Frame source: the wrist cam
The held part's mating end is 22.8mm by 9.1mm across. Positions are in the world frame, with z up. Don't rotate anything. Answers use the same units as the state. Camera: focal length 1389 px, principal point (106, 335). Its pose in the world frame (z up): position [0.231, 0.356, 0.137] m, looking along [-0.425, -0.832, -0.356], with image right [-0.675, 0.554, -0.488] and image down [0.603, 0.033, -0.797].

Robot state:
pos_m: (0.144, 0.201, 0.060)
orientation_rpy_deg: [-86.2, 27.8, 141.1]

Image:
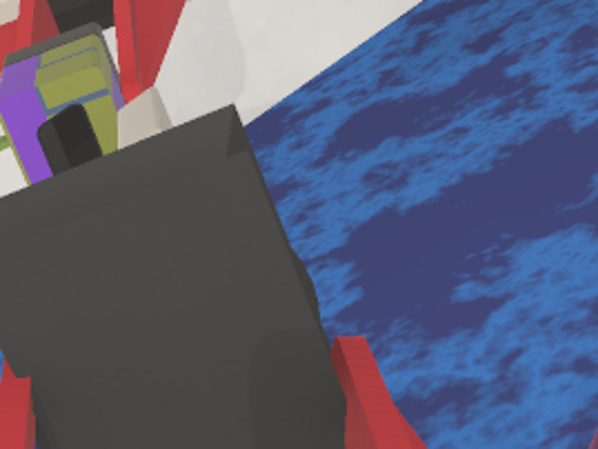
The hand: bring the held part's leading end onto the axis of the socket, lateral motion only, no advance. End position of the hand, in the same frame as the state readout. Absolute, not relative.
(0.156, 0.191, 0.062)
